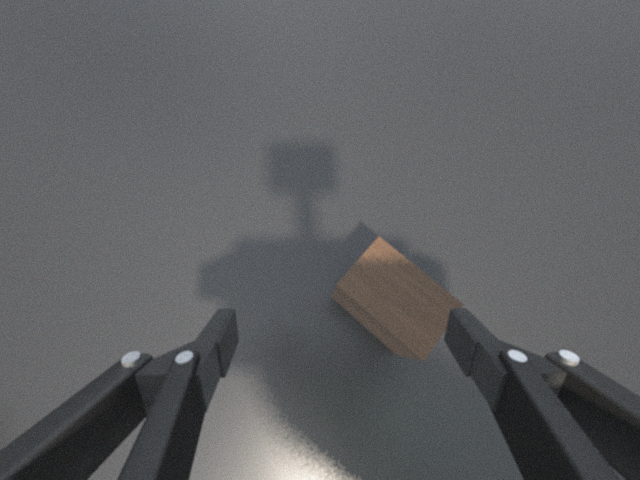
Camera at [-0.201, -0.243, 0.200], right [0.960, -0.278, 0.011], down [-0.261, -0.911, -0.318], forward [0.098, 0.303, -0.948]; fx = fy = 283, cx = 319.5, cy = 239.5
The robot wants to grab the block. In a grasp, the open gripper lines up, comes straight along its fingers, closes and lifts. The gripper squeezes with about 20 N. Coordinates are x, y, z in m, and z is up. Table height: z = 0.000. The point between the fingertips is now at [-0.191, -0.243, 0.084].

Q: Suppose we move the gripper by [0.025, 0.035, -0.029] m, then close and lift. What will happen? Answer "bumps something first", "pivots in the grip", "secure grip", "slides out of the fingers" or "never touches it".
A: slides out of the fingers

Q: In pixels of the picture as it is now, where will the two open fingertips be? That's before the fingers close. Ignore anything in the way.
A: [284, 247] and [437, 247]

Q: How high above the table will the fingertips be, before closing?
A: 0.055 m

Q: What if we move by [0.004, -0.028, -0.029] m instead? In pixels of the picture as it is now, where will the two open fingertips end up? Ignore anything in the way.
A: [274, 386] and [452, 385]

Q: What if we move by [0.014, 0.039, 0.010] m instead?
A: [246, 217] and [448, 217]
